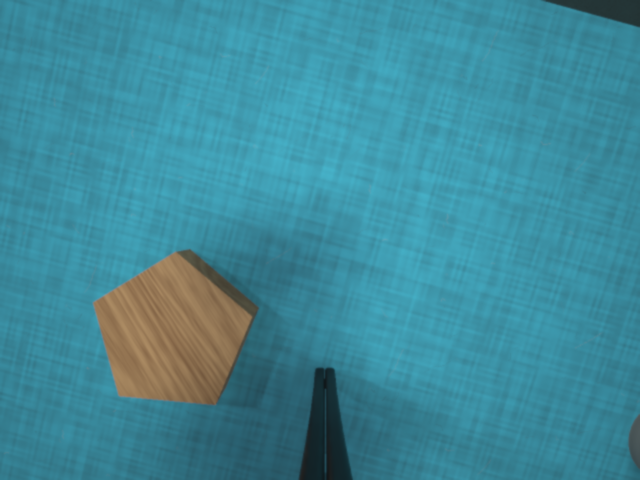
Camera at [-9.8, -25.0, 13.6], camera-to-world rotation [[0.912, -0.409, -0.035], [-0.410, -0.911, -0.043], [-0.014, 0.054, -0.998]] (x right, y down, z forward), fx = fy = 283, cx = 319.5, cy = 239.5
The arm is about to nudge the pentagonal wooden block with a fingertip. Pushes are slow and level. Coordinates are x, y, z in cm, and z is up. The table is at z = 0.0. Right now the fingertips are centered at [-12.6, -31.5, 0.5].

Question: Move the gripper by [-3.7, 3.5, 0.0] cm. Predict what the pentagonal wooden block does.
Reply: It slides along with almost no turn.

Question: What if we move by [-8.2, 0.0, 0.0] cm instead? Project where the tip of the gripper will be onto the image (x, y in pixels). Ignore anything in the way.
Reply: [170, 440]

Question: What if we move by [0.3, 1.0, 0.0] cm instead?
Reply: [322, 353]

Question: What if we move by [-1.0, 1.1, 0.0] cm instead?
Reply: [295, 362]
